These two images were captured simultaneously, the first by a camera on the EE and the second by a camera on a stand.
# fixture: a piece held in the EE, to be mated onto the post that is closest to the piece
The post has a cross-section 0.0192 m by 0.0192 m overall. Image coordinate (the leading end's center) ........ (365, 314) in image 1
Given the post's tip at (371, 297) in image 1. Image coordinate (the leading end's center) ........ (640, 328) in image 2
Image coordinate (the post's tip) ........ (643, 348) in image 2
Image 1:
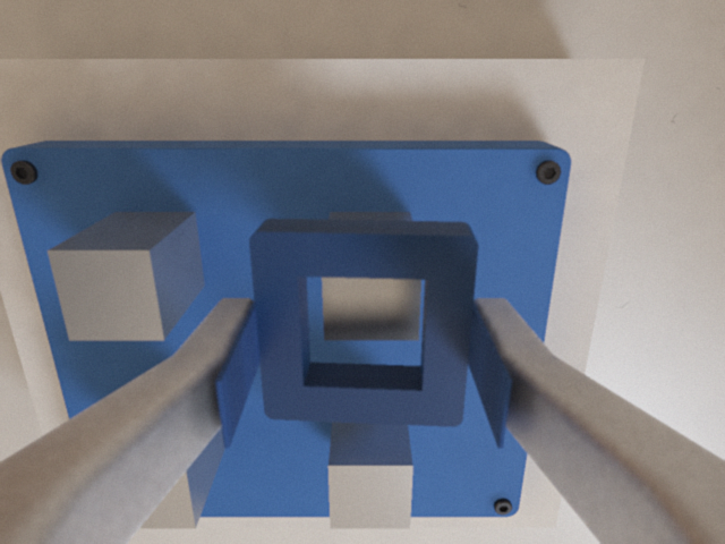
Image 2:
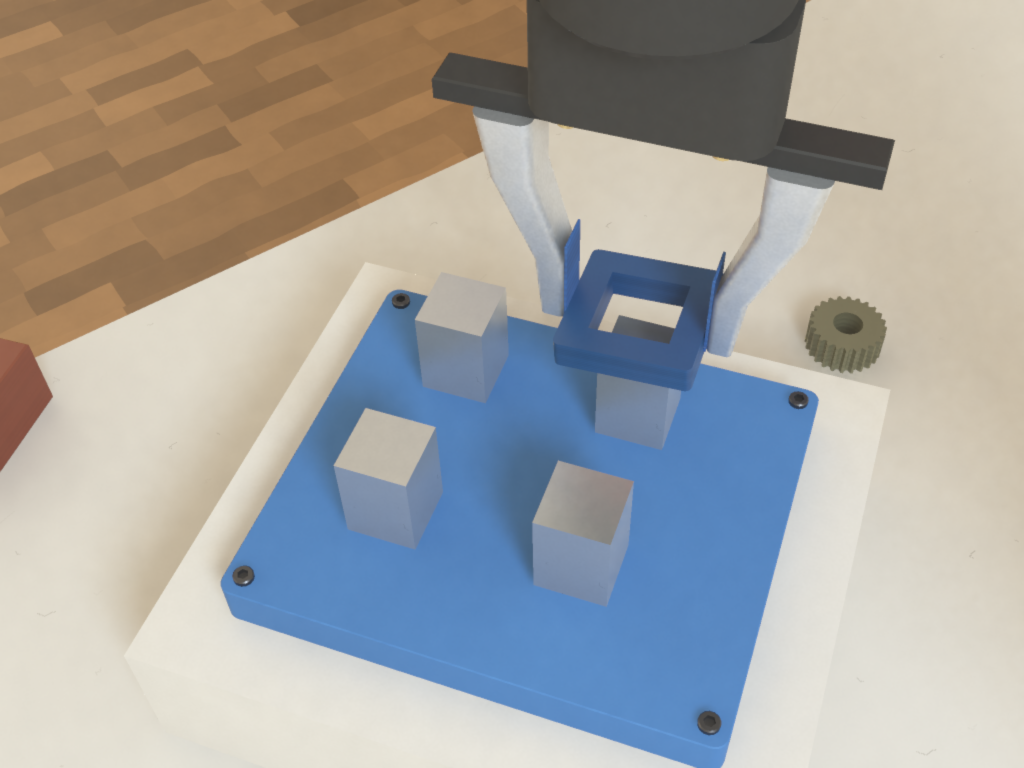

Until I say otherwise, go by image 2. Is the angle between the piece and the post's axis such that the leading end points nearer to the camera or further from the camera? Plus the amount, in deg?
1° nearer
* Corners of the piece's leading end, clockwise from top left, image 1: (261, 217), (472, 221), (457, 400), (274, 393)
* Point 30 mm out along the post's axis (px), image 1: (374, 386)
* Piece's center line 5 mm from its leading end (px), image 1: (363, 327)
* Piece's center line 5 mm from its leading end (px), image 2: (640, 315)
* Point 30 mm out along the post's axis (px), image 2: (650, 266)
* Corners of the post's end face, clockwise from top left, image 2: (618, 314), (688, 331), (669, 384), (597, 365)
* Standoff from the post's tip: 7.3 mm
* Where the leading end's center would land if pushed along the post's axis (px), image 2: (638, 347)
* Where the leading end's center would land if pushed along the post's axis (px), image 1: (365, 297)
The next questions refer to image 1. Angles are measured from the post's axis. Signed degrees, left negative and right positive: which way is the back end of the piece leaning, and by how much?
-4°
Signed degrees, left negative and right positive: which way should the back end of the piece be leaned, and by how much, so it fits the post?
+4°
